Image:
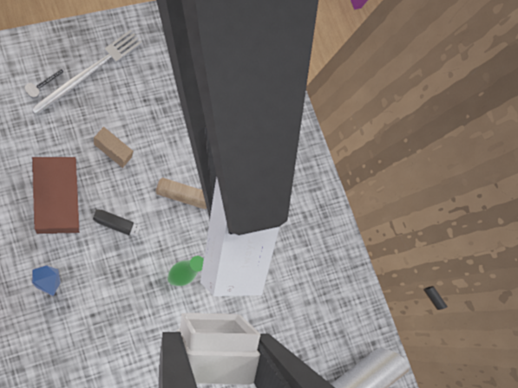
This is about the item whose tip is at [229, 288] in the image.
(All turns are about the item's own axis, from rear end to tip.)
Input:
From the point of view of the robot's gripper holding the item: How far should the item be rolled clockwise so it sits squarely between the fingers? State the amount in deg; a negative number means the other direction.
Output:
10

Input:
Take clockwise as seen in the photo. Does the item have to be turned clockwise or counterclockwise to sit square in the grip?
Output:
Clockwise

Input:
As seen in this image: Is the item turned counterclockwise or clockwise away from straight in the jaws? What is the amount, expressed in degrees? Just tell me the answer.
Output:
Counterclockwise, 10°
